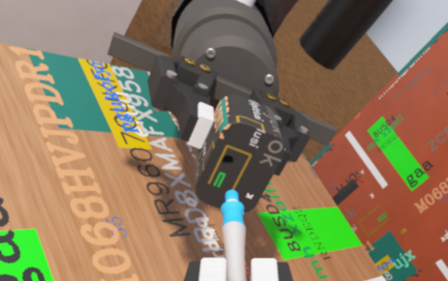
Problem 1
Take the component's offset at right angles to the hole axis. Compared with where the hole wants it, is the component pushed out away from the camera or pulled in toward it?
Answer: Pulled in

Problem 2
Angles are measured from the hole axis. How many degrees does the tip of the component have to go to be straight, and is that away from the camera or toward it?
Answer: 10.0°, away from the camera

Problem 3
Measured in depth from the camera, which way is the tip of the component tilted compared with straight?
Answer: Toward the camera

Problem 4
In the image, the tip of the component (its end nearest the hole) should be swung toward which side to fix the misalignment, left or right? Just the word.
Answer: left

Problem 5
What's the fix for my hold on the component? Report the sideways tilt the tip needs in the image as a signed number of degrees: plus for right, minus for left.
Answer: -1.8°

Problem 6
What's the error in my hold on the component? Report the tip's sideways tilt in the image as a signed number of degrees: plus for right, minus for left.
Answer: 1.8°
